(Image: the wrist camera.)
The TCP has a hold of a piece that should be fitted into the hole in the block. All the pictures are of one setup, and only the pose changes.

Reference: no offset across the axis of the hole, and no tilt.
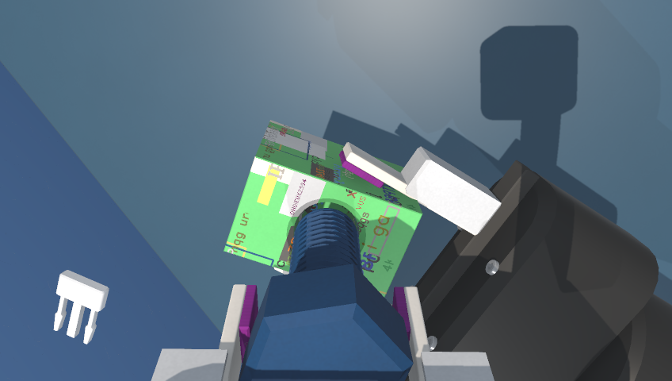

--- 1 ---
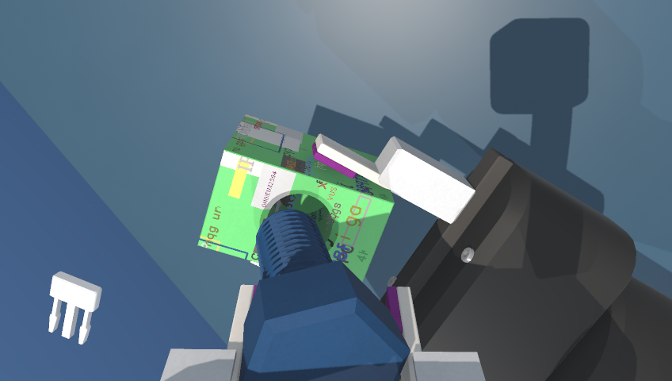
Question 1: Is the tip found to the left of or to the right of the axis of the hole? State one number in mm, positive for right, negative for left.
-2.9
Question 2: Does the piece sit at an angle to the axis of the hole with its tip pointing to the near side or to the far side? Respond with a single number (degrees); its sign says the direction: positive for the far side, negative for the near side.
2.2
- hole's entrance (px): [299, 227]
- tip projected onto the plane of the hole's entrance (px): [288, 234]

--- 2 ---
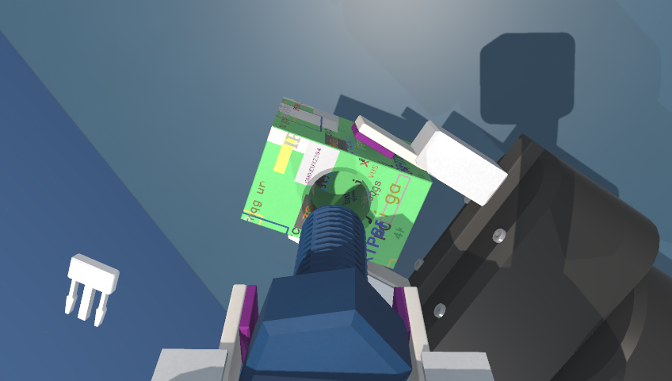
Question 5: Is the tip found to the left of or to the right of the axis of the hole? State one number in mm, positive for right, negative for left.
-2.2
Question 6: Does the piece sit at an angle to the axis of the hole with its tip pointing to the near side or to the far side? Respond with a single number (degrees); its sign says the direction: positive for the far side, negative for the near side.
-1.9
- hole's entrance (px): [339, 203]
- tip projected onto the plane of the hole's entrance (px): [333, 219]

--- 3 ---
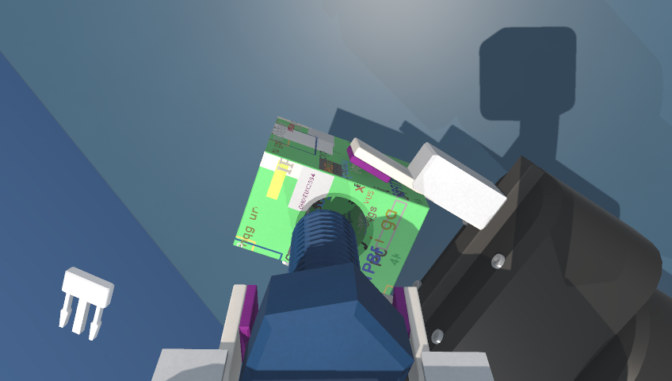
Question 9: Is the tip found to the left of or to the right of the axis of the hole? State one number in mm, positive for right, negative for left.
-3.3
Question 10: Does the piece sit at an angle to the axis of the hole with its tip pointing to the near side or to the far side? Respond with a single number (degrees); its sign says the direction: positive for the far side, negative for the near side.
0.8
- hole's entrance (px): [334, 229]
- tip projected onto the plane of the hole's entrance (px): [323, 233]

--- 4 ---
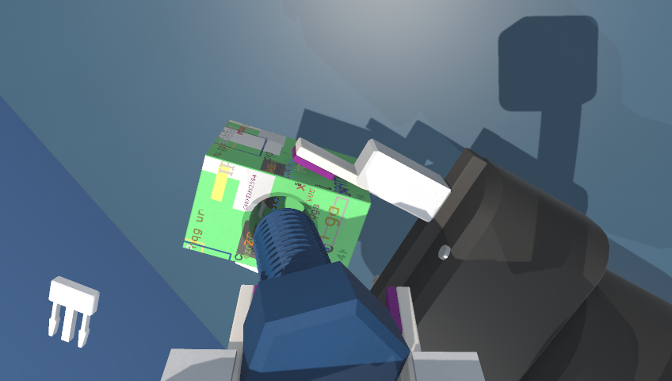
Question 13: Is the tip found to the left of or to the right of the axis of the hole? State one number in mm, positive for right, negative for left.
2.1
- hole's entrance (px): [279, 228]
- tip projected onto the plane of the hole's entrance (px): [287, 225]

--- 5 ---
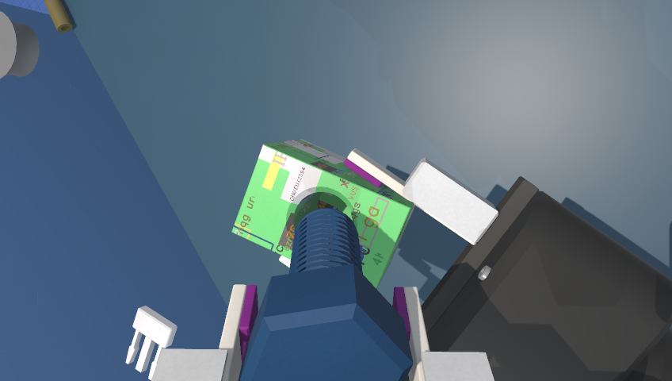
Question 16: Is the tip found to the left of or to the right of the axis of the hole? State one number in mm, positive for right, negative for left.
5.2
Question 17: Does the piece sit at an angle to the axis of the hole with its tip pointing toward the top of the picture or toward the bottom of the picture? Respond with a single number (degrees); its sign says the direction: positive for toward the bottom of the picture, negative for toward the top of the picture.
-13.1
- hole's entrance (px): [321, 223]
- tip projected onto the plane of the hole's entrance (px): [336, 227]

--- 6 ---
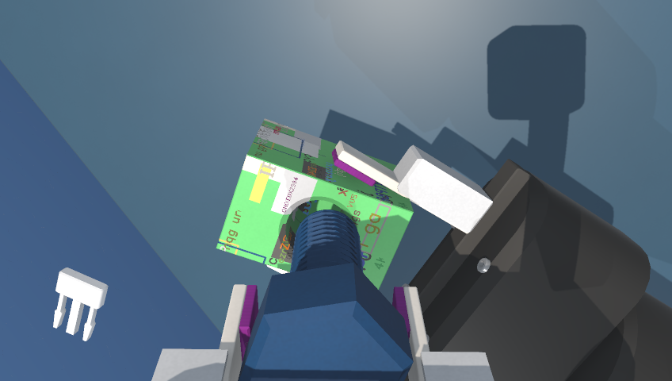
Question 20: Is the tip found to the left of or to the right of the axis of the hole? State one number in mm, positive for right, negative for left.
3.0
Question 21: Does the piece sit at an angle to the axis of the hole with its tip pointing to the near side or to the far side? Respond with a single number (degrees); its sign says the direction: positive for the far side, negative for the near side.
0.9
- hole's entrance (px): [317, 233]
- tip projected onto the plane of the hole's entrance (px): [327, 235]

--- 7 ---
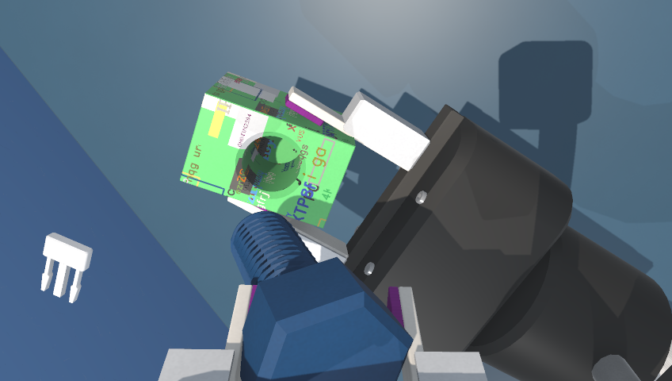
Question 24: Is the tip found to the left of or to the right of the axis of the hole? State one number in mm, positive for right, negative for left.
3.9
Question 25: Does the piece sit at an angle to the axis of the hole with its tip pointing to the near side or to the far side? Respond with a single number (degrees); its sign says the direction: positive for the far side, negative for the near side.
6.3
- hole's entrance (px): [270, 166]
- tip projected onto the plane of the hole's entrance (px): [272, 201]
